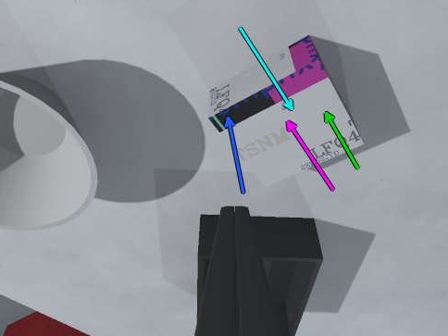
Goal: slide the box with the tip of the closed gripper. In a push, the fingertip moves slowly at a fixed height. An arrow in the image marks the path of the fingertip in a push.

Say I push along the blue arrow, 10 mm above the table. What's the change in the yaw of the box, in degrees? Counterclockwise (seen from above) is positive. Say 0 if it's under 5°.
-16
